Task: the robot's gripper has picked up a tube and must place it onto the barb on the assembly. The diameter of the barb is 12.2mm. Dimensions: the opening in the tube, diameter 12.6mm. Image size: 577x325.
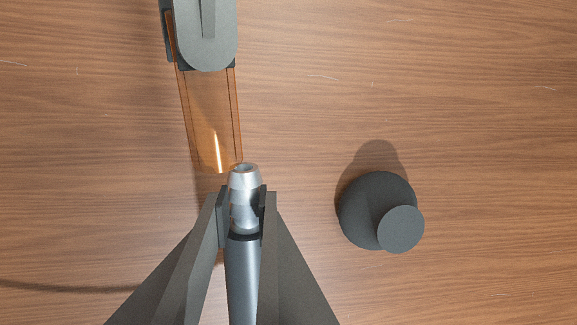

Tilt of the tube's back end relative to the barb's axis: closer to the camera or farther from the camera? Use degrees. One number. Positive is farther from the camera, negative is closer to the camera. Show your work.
Leading end at (217, 160)
20 mm back along its center line: (210, 104)
If it were straight, that would be at (213, 101)
The difference has a component of 2.1 px closer to the camera
At about 0.74 px/mm, that's 2.1 / 0.74 = 2.8 mm
Its back end leans asin(2.8 / 20) = 8° that way, so its leading end points farther from the camera
=> -8

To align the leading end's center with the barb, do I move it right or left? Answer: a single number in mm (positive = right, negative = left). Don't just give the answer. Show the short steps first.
Leading end at (217, 160), barb at (243, 167)
Gap along the axis ≈ 1.4 mm
Pushed straight on, it lands at (218, 164)
Its miss has a component of 25.4 px left
Scale that way ≈ 3.02 px/mm
Offset = 25.4 / 3.02 = 8.4 mm
=> +8.4

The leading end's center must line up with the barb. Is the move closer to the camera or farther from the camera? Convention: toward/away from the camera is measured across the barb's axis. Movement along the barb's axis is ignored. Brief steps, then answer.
Leading end at (217, 160), barb at (243, 167)
Gap along the axis ≈ 1.4 mm
Pushed straight on, it lands at (218, 164)
Its miss has a component of 4.9 px farther from the camera
Scale that way ≈ 1.15 px/mm
Offset = 4.9 / 1.15 = 4.3 mm
=> closer

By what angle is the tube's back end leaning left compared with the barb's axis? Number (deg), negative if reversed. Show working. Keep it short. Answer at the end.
Leading end at (217, 160)
20 mm back along its center line: (210, 104)
If it were straight, that would be at (213, 101)
The difference has a component of 2.8 px left
At about 3.26 px/mm, that's 2.8 / 3.26 = 0.9 mm
Its back end leans asin(0.9 / 20) = 3° that way, so its leading end points right
=> +3
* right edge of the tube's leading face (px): (243, 157)
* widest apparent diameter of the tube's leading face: 51 px
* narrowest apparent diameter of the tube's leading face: 25 px
